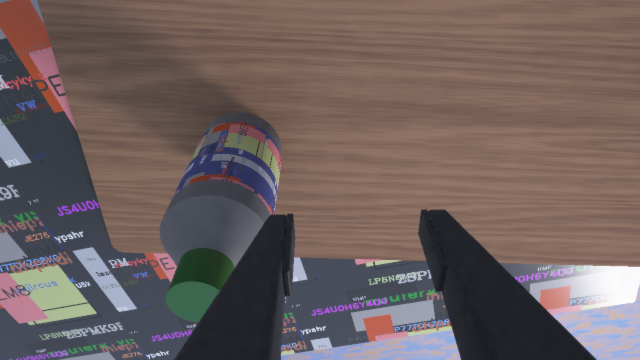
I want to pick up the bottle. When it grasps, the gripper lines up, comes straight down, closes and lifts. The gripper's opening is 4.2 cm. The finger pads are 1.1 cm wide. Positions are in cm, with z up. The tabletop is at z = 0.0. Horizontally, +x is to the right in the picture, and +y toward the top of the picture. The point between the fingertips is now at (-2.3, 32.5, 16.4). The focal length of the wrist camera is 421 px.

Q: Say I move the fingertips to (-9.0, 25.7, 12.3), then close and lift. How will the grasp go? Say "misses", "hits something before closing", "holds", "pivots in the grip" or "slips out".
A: holds

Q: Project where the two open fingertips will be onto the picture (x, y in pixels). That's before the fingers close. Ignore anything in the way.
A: (172, 276) and (254, 273)

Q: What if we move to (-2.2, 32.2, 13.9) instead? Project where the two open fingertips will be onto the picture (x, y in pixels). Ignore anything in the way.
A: (302, 190) and (409, 186)

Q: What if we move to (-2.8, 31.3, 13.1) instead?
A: (287, 195) and (388, 192)
